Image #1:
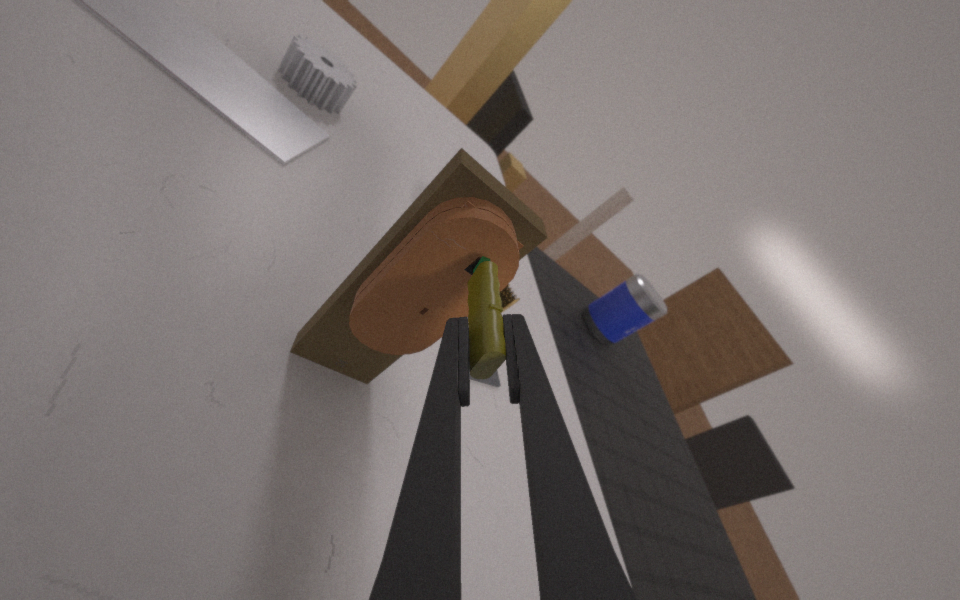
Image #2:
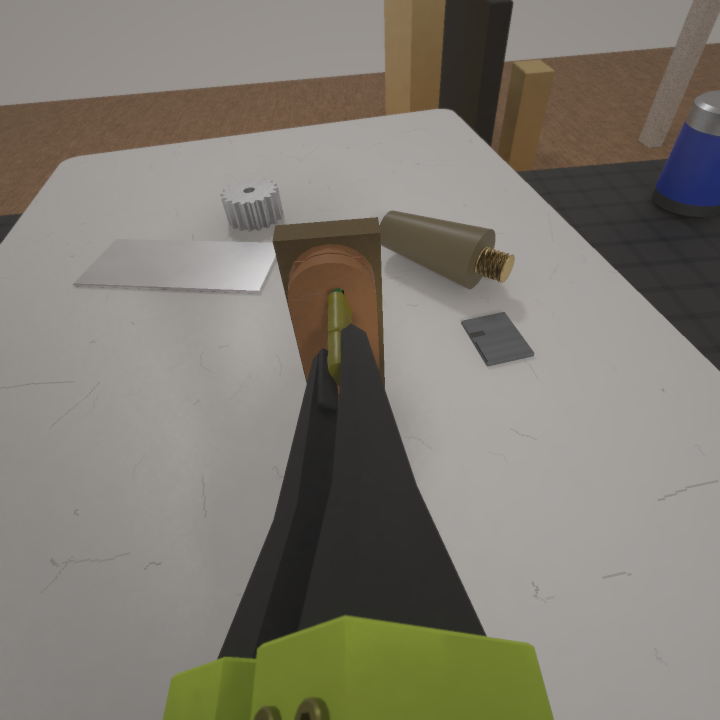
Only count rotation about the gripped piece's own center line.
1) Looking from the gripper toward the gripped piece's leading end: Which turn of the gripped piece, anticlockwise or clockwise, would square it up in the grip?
Anticlockwise

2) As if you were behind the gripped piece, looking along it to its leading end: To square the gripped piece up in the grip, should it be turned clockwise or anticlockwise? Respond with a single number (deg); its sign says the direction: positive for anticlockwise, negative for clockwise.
30

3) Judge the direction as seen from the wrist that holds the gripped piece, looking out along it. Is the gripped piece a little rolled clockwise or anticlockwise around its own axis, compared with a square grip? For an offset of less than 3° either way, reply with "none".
Clockwise
